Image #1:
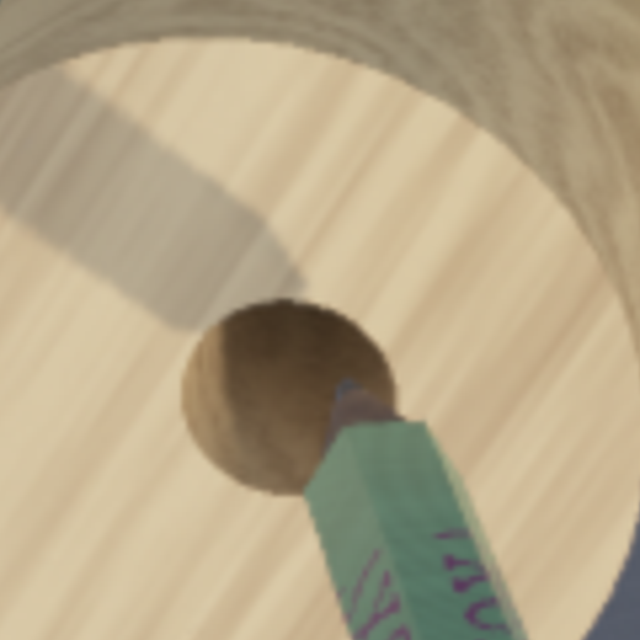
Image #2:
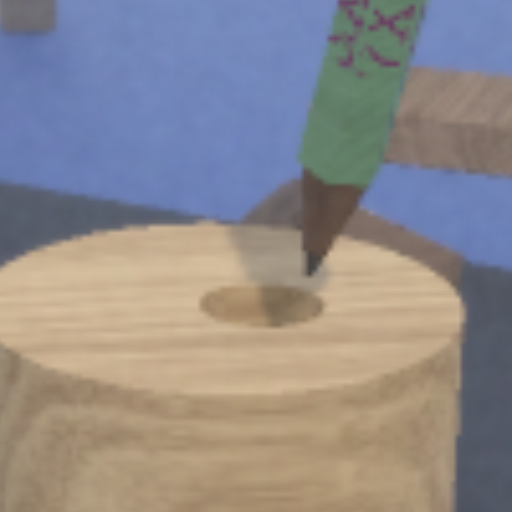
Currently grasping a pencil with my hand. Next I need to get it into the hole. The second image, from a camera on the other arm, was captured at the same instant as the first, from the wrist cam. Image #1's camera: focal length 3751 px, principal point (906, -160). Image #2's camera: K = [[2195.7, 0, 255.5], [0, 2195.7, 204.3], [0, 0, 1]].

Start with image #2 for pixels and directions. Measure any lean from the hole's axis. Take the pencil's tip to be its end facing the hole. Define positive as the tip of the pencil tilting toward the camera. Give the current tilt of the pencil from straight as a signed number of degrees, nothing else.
-11
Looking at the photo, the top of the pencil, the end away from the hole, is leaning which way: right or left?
right
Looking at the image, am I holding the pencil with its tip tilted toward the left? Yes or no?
Yes
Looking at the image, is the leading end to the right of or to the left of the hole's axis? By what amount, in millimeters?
5.1 mm right
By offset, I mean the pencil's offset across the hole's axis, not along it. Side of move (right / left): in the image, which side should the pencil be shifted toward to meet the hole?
Left
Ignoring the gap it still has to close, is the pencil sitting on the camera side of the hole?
Yes
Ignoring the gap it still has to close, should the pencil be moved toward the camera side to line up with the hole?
No
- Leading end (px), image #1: (346, 386)
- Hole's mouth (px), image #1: (289, 398)
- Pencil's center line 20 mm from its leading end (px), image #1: (399, 528)
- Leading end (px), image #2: (308, 274)
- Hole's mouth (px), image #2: (262, 304)
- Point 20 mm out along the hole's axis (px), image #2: (266, 135)
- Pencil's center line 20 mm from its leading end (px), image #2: (350, 120)
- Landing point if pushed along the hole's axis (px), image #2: (307, 308)
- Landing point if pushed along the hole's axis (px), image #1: (354, 359)
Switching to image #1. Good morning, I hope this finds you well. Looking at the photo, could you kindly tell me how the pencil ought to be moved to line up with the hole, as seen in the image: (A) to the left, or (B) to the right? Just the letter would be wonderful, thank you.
A
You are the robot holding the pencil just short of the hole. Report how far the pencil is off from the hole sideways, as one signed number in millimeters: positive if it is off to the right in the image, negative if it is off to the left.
+3.3 mm
